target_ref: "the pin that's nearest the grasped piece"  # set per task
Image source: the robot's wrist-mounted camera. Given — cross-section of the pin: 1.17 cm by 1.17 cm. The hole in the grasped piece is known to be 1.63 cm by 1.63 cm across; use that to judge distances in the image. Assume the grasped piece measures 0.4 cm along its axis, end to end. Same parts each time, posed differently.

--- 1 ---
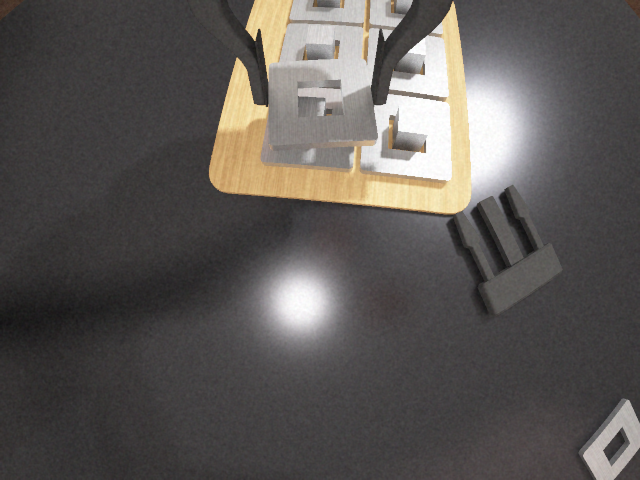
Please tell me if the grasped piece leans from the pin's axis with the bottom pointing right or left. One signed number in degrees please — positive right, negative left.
-3
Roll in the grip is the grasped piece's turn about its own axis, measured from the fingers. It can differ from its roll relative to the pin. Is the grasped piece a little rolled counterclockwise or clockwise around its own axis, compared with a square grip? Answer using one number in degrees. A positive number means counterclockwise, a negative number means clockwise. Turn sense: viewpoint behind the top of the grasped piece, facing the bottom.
4
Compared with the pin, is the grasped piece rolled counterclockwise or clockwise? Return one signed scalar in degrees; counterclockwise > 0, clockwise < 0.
10
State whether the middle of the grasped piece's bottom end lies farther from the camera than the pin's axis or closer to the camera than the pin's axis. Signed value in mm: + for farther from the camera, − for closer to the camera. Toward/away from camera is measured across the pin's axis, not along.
-1.2

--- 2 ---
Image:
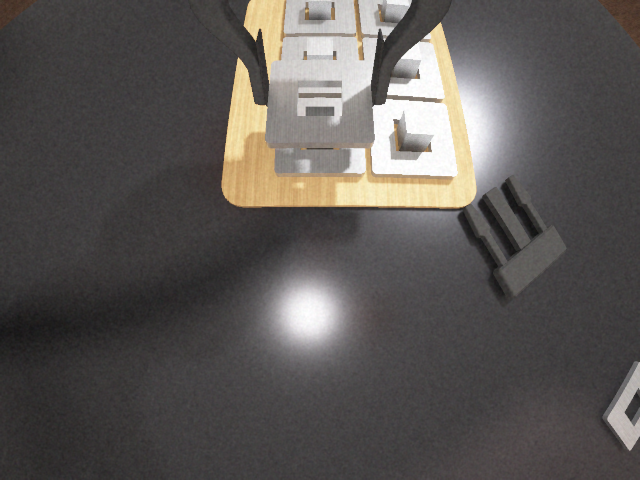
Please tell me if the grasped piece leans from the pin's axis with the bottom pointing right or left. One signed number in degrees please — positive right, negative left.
0
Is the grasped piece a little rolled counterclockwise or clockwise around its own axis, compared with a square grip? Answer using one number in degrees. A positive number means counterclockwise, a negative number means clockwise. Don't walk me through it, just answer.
0
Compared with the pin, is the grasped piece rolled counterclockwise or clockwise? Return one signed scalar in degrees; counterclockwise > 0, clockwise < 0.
0
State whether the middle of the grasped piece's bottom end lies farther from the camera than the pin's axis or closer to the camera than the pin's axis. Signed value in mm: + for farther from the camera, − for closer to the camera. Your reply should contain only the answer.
0.0
